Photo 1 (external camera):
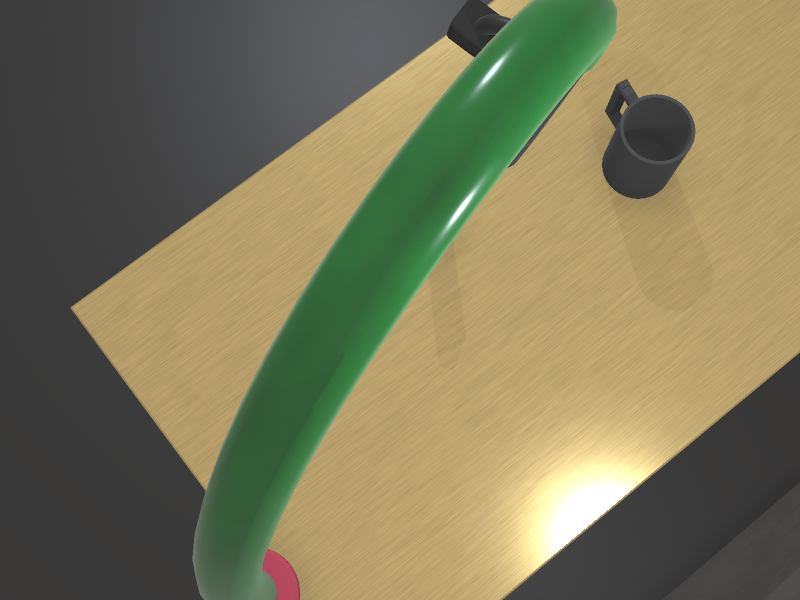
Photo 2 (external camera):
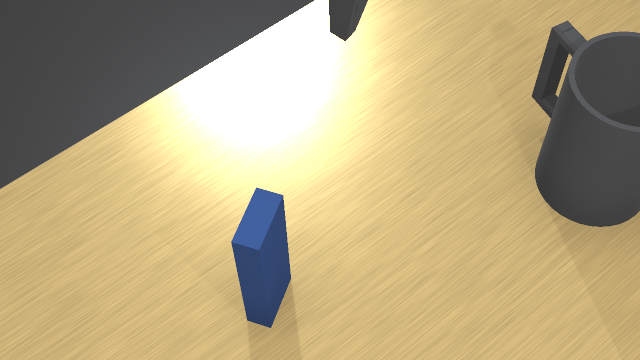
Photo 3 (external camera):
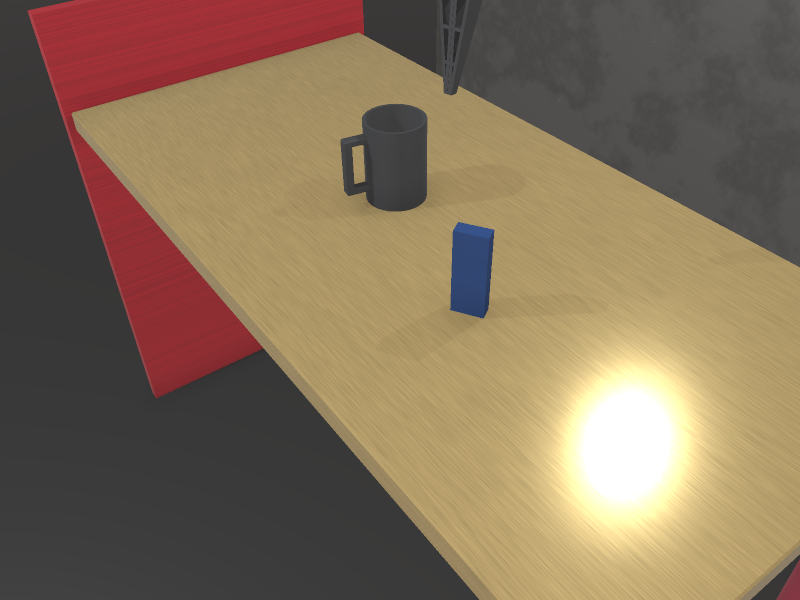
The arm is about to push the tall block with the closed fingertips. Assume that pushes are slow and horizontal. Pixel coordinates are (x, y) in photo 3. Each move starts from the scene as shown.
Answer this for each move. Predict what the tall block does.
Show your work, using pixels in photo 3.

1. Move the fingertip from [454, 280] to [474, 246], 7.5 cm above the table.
Center of mass: [471, 271]
The push is 7.5 cm up, and the edge of the base is 0.8 cm past the center of mass.
Tipping takes table friction over about 0.1, and most tables have more.
Answer: It starts to tip over.

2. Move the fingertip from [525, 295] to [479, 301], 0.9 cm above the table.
Center of mass: [471, 271]
The line of the push goes through the center of mass.
The fingertip meets that side 42° from head-on, so it slides along it, and the force ends up left of the center of mass.
That turns it clockwise.
Answer: It slides, and turns clockwise by about 15° (seen from above).
